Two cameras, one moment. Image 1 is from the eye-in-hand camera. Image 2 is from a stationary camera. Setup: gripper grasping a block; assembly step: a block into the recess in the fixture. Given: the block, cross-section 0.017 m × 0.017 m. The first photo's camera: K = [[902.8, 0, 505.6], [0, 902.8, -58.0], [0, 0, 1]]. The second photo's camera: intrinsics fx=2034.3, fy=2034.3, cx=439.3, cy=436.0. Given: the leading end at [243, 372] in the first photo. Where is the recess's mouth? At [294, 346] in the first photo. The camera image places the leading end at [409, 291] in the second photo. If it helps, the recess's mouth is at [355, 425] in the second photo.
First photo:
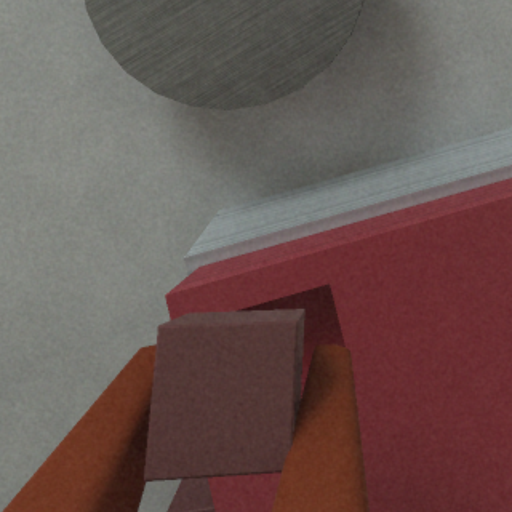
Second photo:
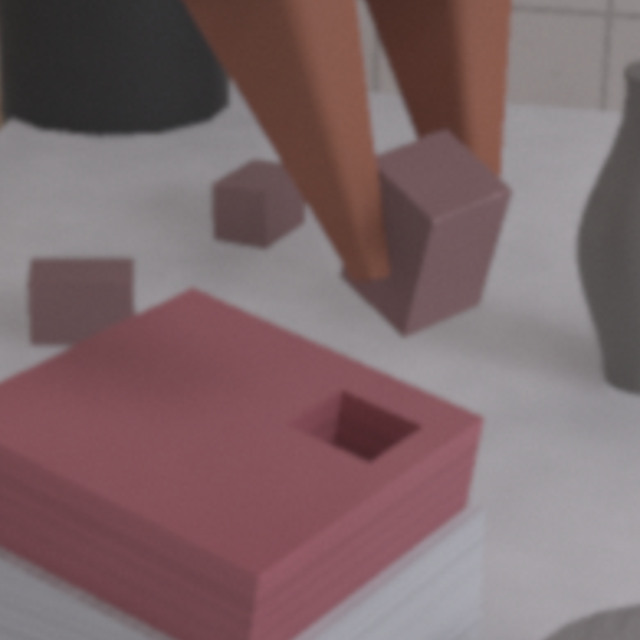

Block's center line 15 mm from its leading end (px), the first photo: [233, 386]
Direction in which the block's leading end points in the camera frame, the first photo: [-0.18, 0.32, 0.93]
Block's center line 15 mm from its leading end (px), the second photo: [426, 224]
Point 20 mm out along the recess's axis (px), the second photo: [371, 325]
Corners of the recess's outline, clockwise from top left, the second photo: [286, 424], [342, 389], [423, 426], [369, 463]
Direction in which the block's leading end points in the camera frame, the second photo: [-0.20, 0.68, 0.71]
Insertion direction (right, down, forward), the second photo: [-0.16, 0.85, 0.50]
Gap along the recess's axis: 29.1 mm
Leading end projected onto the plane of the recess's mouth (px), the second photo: [384, 439]
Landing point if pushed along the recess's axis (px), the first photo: [286, 311]

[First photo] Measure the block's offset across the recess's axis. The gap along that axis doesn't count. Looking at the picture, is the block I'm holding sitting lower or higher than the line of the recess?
higher

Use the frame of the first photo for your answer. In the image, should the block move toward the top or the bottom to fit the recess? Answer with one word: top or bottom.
bottom

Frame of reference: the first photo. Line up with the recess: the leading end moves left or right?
Right

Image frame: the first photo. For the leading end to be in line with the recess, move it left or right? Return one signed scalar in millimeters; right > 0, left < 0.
1.6

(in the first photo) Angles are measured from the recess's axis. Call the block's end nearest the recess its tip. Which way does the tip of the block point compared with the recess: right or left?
Left

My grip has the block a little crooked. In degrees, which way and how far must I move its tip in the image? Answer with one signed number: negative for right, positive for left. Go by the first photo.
-9°

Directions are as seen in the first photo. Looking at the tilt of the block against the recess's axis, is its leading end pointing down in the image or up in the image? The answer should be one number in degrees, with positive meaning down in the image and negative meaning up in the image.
13

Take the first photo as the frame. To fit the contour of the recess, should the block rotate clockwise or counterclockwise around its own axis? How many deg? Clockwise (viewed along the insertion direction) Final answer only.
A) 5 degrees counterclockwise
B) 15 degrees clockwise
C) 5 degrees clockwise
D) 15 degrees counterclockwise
D

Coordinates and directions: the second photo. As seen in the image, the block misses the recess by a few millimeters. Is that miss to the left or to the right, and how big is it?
To the right, 5.4 mm

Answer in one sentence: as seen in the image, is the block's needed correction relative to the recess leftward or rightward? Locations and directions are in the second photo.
Its needed correction is leftward.

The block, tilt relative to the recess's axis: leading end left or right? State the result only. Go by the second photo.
Left

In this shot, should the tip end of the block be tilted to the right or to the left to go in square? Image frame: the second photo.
It should be tilted to the right.

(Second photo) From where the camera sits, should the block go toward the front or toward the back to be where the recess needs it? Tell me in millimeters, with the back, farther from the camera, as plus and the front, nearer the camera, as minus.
+3.0 mm
